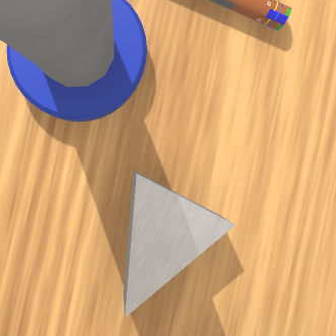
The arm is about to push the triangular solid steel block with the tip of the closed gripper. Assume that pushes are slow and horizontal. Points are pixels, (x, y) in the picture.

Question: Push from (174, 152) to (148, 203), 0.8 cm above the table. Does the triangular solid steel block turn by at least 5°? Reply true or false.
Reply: true
